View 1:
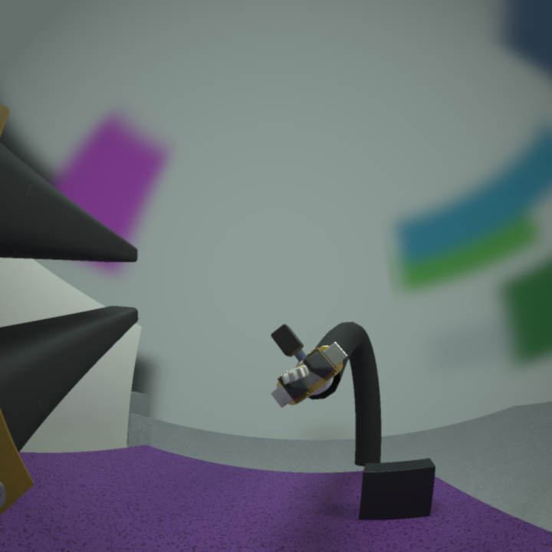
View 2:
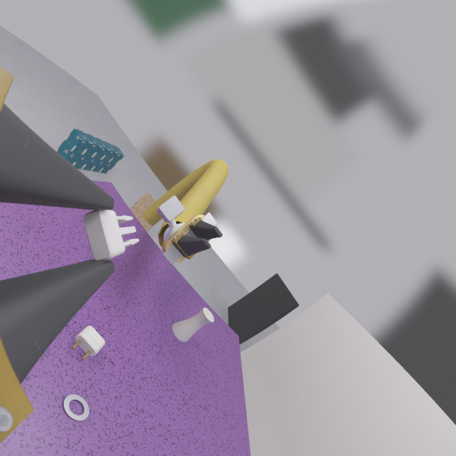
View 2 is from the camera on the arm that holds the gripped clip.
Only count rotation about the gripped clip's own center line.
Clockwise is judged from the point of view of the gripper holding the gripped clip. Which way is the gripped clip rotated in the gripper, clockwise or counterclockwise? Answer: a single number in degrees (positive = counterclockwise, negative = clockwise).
17

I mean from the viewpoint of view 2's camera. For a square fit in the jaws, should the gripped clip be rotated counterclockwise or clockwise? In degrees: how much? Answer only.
Clockwise, 17 degrees
